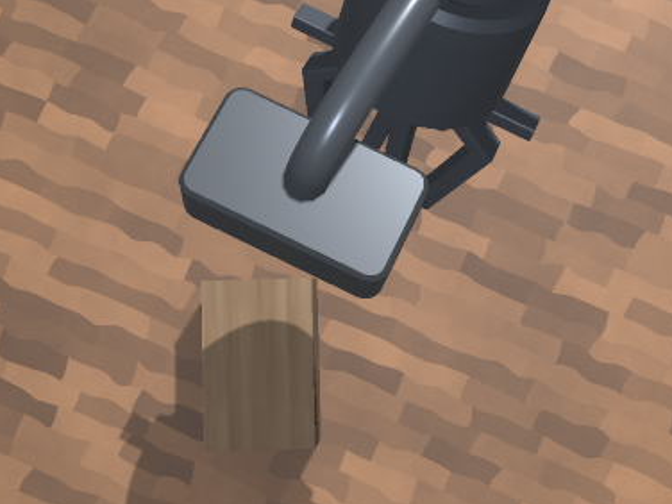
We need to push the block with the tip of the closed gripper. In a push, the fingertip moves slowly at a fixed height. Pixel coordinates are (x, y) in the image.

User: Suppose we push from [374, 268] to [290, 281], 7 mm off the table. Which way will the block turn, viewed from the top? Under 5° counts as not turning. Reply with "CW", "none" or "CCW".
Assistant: CCW
